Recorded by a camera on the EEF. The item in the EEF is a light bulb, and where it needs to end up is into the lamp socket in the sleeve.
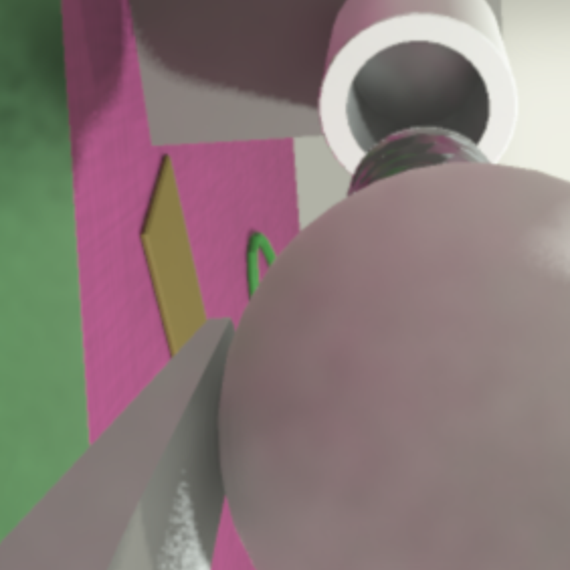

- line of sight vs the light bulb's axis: 25°
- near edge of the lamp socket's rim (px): [415, 40]
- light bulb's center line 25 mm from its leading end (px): [439, 268]
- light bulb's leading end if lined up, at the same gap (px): [420, 167]
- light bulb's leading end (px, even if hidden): [422, 195]

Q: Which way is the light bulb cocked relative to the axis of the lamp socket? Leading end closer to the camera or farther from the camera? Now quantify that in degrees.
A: 1° farther
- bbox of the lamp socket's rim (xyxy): [346, 40, 489, 174]

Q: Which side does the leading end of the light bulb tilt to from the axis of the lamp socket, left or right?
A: left

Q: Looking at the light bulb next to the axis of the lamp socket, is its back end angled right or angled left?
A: right
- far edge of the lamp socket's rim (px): [420, 175]
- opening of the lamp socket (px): [418, 109]
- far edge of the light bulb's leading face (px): [425, 259]
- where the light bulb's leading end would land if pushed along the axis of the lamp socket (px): [420, 135]

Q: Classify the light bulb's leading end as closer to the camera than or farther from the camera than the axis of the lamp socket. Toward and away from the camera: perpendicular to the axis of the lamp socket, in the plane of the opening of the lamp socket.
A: farther

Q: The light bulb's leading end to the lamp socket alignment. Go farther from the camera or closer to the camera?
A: closer
